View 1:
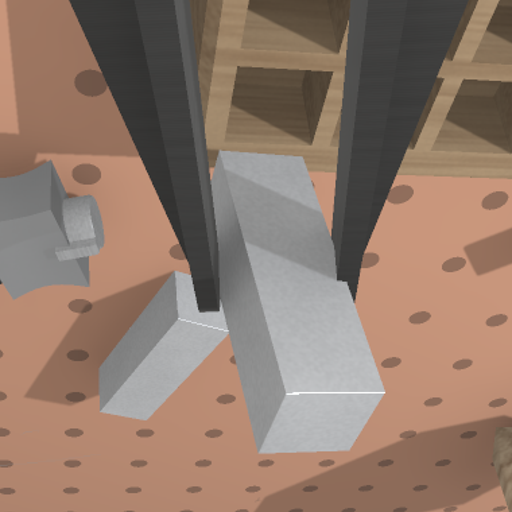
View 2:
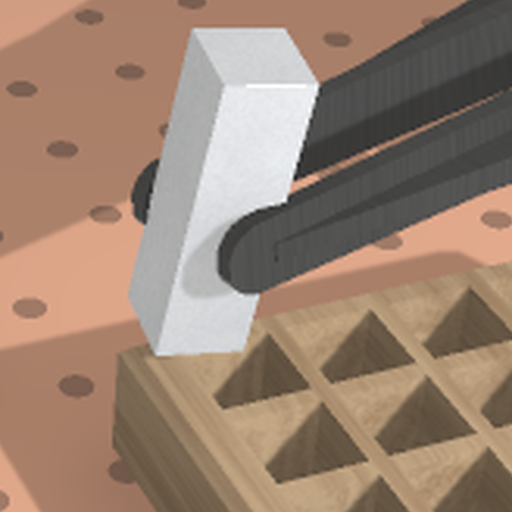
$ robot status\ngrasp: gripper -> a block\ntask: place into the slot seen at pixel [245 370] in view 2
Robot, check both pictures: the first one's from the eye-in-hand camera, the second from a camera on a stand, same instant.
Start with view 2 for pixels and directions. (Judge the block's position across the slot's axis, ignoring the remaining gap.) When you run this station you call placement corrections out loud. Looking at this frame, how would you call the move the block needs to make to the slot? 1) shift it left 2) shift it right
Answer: 2

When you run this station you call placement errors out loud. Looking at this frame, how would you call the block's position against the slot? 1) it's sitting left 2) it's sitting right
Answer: 1

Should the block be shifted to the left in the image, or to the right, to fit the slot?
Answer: It should be shifted to the right.

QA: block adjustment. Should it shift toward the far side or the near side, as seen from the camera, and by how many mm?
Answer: Far side, 1.2 mm

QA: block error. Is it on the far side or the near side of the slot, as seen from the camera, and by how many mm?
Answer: Near side, 1.2 mm

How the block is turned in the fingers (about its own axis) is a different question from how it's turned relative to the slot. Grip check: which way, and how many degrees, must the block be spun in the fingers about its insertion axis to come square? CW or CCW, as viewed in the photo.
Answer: CCW 17°

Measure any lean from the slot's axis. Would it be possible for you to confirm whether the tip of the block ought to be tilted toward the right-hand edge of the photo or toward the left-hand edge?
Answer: It ought to be tilted toward the right-hand edge.

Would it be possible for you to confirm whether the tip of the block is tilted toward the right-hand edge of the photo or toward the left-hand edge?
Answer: It is tilted toward the left-hand edge.

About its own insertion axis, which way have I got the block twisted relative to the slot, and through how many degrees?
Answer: Clockwise, through 6 degrees.

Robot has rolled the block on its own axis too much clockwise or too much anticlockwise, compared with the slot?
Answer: clockwise

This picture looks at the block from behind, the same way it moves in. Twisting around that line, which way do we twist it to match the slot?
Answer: Counterclockwise.
